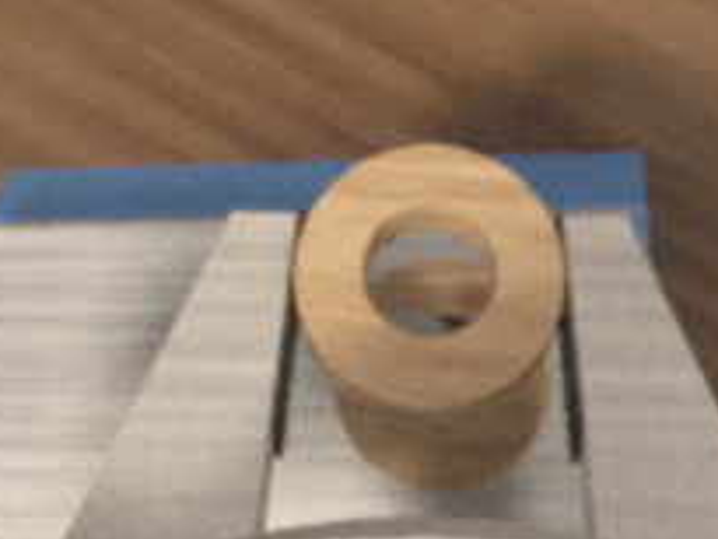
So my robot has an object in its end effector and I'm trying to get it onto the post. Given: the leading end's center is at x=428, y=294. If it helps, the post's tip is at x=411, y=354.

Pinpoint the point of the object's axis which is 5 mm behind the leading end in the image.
x=429, y=275

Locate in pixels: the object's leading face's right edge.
x=558, y=298

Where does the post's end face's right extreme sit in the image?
x=453, y=354

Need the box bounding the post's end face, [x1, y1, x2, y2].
[369, 310, 453, 399]

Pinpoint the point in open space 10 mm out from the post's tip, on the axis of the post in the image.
x=395, y=345

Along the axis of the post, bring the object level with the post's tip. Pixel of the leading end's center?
x=435, y=300

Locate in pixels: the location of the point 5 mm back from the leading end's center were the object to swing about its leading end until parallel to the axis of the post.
x=421, y=287

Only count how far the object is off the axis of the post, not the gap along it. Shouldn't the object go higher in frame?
No

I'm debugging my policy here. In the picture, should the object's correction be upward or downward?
Downward

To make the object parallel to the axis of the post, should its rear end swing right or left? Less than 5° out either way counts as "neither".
Left

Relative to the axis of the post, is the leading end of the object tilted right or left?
Left

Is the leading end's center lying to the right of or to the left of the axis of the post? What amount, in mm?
Right, 2.5 mm

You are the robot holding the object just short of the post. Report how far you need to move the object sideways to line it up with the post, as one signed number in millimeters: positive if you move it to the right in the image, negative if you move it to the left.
-2.5 mm

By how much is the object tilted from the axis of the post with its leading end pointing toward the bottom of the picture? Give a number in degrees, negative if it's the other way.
14
